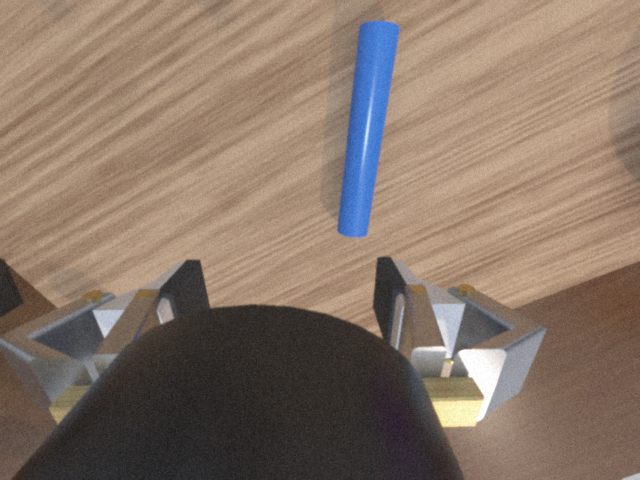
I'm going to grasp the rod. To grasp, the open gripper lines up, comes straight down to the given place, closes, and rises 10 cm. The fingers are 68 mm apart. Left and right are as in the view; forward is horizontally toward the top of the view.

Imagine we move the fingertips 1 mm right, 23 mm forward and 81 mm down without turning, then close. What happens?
A finger hits the rod on the way in.

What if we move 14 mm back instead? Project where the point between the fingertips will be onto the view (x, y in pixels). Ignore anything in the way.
(292, 312)

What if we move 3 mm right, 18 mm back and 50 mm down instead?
(303, 263)

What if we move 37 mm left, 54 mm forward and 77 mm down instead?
(234, 134)

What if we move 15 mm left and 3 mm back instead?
(253, 291)
